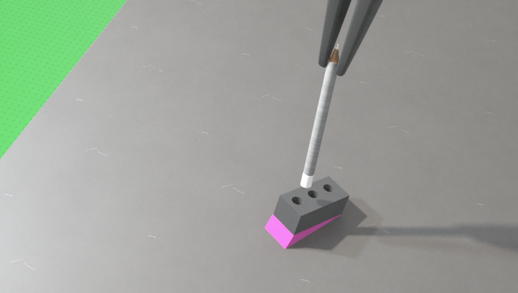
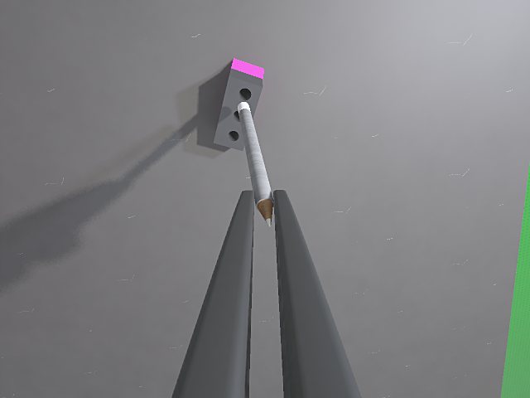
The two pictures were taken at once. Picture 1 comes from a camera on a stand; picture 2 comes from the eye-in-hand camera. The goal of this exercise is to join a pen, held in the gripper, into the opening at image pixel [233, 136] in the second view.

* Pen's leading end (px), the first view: (305, 185)
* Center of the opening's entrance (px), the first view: (328, 188)
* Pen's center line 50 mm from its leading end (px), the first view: (315, 141)
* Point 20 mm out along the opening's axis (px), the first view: (334, 173)
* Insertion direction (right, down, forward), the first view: [-0.24, 0.77, 0.59]
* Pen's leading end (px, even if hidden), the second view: (243, 107)
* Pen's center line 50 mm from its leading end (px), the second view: (249, 134)
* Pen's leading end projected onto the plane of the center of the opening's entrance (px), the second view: (244, 100)
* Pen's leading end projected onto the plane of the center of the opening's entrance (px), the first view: (301, 198)
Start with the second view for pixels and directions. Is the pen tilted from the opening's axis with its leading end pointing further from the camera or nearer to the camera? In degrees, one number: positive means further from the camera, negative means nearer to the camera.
-0.9
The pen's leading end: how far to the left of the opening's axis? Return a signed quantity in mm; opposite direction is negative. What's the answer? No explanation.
-5.3
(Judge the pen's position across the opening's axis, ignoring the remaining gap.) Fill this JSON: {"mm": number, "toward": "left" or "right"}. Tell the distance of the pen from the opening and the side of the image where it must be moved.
{"mm": 5.3, "toward": "left"}
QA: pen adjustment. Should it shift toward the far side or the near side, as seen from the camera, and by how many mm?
Far side, 37.4 mm
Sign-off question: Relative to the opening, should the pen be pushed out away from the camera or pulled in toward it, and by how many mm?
Out away from the camera, 37.4 mm
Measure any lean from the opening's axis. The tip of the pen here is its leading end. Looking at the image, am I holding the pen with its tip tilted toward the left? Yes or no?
Yes
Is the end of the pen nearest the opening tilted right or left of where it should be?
left
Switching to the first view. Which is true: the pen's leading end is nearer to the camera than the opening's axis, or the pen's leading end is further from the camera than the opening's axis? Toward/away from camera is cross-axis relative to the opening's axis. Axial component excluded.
Nearer
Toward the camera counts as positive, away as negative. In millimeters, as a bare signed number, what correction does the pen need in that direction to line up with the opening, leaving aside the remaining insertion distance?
-31.3
